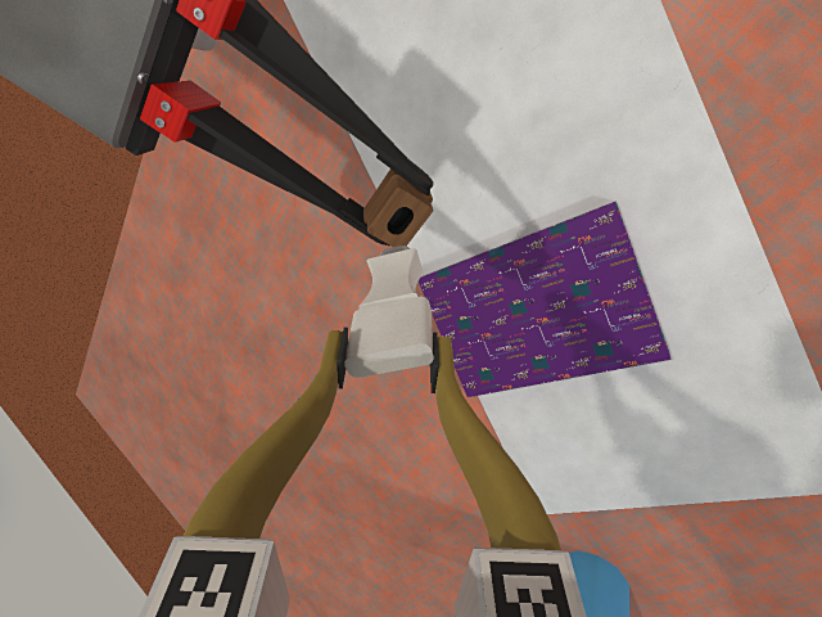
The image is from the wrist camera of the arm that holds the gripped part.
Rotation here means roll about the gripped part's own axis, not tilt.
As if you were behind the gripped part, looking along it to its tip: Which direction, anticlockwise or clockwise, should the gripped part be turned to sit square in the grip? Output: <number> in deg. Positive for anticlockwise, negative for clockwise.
-19
